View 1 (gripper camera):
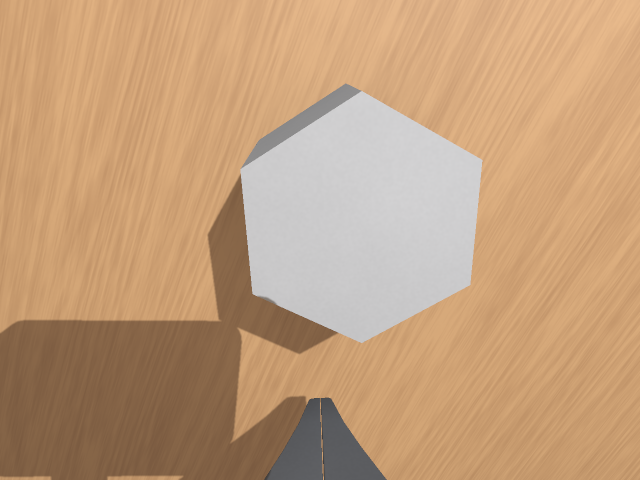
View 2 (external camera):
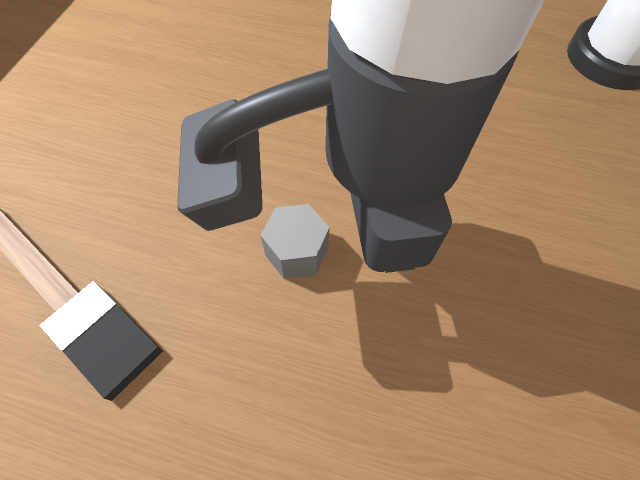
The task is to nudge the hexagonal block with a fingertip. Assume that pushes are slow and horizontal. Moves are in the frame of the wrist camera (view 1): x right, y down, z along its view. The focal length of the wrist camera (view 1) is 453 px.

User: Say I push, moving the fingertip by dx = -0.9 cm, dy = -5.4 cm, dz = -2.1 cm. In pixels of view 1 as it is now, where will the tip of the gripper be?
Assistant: (277, 191)

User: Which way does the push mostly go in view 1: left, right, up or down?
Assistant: up

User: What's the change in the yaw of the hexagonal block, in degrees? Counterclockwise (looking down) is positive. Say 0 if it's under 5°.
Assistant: -26

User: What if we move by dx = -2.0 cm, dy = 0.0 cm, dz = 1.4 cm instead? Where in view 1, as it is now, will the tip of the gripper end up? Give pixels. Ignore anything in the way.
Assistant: (253, 386)

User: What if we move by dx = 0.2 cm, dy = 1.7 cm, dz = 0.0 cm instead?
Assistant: (329, 468)

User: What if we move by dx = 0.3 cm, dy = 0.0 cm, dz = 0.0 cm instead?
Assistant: (331, 403)

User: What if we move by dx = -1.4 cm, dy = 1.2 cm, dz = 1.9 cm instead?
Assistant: (274, 421)
